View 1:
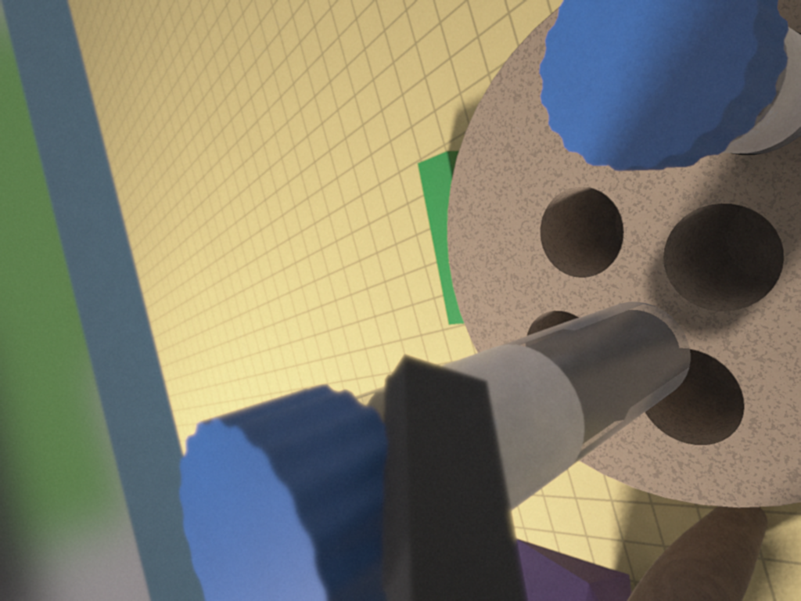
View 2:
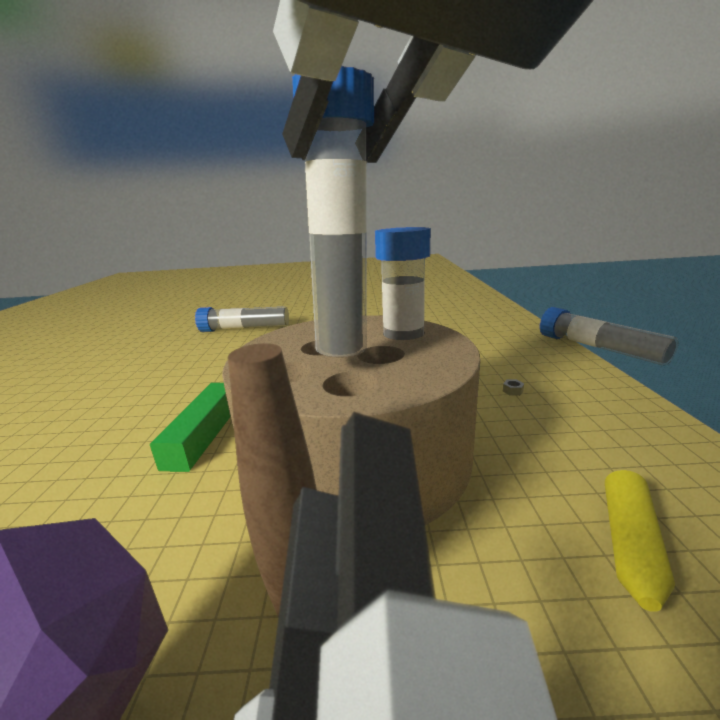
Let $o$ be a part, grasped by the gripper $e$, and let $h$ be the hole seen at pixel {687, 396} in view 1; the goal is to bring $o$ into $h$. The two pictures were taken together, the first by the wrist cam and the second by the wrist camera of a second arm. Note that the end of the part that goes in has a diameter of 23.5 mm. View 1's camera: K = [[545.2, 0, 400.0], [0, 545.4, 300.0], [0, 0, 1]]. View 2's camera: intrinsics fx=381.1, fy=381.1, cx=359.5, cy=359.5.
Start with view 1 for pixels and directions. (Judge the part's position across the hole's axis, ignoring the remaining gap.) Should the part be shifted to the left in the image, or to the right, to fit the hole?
It should be shifted to the right.
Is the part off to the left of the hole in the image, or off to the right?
It's off to the left.
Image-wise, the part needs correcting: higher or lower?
Lower
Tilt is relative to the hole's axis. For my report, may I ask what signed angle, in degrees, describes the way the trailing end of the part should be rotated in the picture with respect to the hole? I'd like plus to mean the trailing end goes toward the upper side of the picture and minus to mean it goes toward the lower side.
-2.0°
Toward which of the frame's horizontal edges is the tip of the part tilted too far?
Toward the bottom edge
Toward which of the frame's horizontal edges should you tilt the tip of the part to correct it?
Toward the top edge
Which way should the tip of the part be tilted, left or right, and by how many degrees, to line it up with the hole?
Right, 2.1 degrees
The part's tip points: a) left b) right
a
